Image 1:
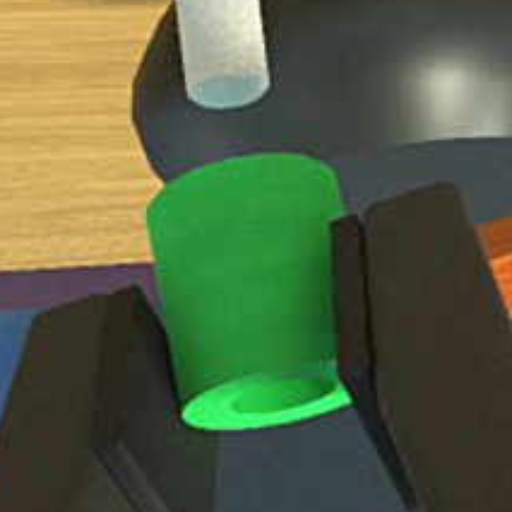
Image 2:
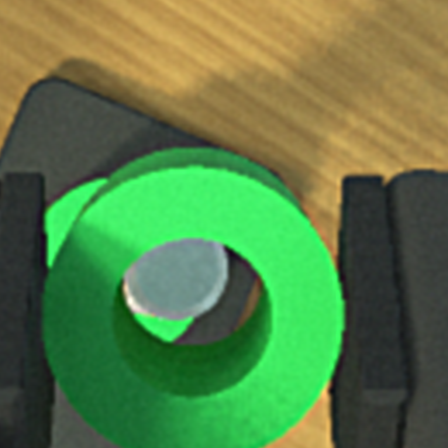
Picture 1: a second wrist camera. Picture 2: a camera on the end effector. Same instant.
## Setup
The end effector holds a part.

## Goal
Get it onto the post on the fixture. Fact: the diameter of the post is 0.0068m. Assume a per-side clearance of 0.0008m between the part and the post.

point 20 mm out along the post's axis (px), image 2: [218, 268]
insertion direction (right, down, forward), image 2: [-0.13, 0.01, 0.99]
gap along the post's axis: 9 mm
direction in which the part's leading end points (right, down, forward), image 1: [-0.20, -0.92, 0.33]
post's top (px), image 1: [229, 96]
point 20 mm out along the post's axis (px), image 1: [259, 337]
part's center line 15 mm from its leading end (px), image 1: [278, 373]
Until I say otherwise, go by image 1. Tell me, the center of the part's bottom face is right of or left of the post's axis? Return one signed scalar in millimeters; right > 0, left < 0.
0
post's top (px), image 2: [177, 268]
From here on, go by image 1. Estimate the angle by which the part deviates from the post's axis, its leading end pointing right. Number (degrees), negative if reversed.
-5
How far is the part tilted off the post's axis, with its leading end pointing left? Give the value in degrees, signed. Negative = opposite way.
5
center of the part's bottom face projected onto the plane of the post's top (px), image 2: [176, 276]
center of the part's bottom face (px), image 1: [240, 197]
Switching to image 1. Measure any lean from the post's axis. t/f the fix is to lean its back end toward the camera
false
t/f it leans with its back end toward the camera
true
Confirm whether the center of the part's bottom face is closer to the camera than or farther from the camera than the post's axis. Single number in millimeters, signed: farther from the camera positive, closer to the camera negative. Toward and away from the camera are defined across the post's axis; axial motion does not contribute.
-1
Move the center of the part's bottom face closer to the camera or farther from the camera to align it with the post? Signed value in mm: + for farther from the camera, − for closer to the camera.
1
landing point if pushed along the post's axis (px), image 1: [227, 95]
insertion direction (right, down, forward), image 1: [-0.13, -0.97, 0.19]
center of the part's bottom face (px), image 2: [192, 276]
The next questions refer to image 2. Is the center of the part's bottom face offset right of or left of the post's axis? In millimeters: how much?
0 mm
